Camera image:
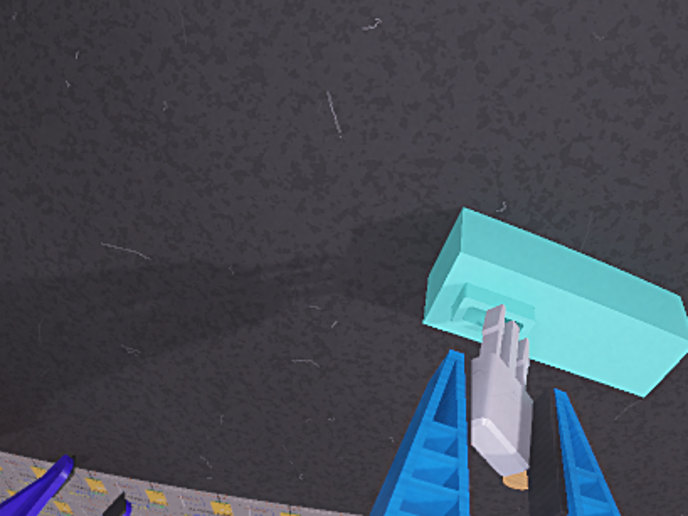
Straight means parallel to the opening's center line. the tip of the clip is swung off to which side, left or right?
right
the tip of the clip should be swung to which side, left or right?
left
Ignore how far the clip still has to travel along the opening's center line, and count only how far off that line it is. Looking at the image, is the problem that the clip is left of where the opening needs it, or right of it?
It's right of it.
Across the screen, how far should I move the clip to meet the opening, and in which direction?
4.0 mm to the left
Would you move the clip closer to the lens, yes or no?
No
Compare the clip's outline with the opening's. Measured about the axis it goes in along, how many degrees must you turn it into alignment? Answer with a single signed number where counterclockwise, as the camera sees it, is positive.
+35 degrees
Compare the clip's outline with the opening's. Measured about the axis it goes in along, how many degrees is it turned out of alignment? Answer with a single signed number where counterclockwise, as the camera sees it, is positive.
-35 degrees
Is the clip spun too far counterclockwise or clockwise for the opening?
Clockwise
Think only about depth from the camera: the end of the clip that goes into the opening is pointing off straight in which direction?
Away from the camera
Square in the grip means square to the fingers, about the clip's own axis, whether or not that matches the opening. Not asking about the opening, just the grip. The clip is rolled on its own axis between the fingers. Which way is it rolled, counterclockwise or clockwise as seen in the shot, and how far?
Clockwise, 31°
